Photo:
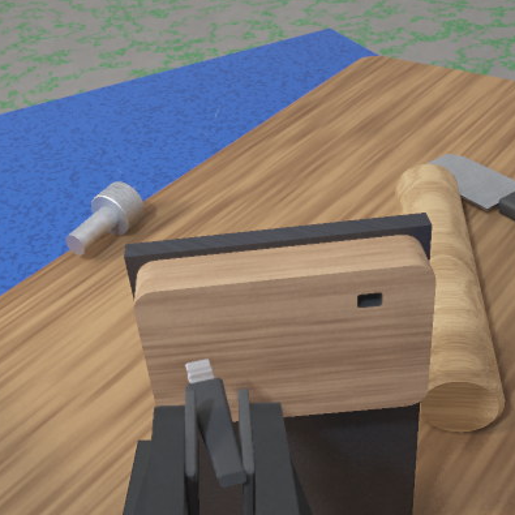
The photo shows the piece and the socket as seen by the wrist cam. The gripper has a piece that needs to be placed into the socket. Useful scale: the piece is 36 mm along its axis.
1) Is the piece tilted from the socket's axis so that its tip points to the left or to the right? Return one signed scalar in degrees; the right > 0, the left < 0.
-11

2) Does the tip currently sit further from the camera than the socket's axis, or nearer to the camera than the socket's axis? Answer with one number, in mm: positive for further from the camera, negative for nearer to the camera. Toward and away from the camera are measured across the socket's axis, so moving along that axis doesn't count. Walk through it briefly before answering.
Tip at (198,368), socket at (369,300)
Gap along the axis ≈ 11.4 mm
Pushed straight in, it lands at (198,326)
Its miss has a component of 1.9 px further from the camera
Scale that way ≈ 3.71 px/mm
Offset = 1.9 / 3.71 = 0.5 mm
Answer: 0.5

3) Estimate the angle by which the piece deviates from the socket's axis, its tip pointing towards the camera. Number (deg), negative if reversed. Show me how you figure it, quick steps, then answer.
If it were straight, the piece would be seen about 46° from end-on
It's seen about 26° from end-on
Its tail end leans 46 - 26 = 20° nearer to the camera, so its tip points further from the camera
Answer: -20

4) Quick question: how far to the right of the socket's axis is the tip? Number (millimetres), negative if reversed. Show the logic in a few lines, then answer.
Tip at (198,368), socket at (369,300)
Gap along the axis ≈ 11.4 mm
Pushed straight in, it lands at (198,326)
Its miss has a component of 173.8 px to the left
Scale that way ≈ 4.98 px/mm
Offset = 173.8 / 4.98 = 34.9 mm
Answer: -34.9

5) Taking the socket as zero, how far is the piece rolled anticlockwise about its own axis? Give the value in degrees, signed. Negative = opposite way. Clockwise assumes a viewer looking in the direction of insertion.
1

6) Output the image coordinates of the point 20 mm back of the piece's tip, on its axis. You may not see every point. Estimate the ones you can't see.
(214,421)

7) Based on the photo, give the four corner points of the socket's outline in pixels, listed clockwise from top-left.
(357,294), (382,292), (382,305), (357,308)

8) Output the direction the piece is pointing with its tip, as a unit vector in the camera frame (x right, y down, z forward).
[-0.13, -0.21, 0.97]

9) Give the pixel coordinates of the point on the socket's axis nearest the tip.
(382,341)
